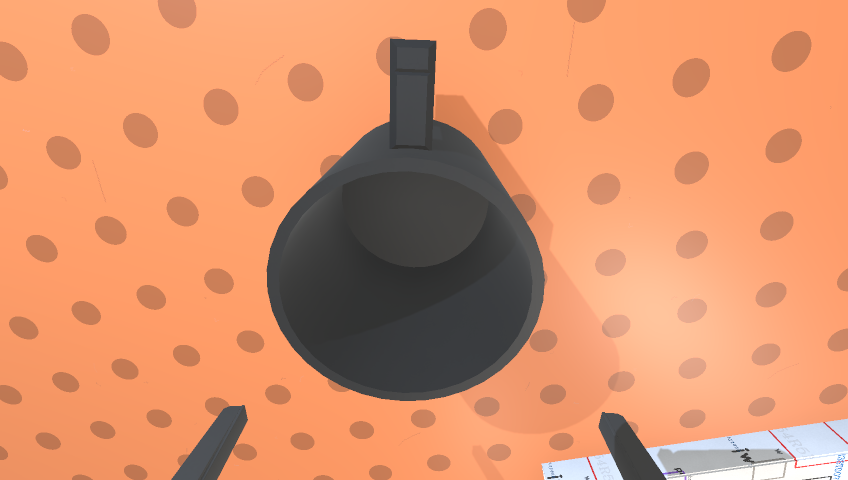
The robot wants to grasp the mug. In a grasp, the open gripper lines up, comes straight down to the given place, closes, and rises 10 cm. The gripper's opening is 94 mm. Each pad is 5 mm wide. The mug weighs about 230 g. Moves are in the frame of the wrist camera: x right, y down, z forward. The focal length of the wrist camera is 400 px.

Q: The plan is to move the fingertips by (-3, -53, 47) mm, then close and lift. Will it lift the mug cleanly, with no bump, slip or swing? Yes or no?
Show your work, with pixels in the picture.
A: Open fingertips: (292, 220) and (538, 224)
Their height above the table: 52 mm
Way in: clear.
The fingers overlap it by 43 mm from their tips.
Width at the pads: 78 mm
Once gripped, the pads press on it head-on.
Weight: about 230 g
Center of mass: (412, 214), 1 mm horizontally from the middle of where it's gripped
The pads can hold that.
Answer: Yes

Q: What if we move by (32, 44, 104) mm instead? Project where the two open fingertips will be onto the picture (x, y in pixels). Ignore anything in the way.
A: (395, 411) and (574, 415)

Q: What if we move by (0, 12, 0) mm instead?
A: (246, 457) and (599, 464)

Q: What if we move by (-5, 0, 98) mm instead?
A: (322, 329) and (506, 333)

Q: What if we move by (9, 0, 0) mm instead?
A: (279, 413) and (632, 420)

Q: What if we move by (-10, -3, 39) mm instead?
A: (267, 358) and (526, 363)

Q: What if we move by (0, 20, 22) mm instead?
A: (277, 443) and (569, 449)
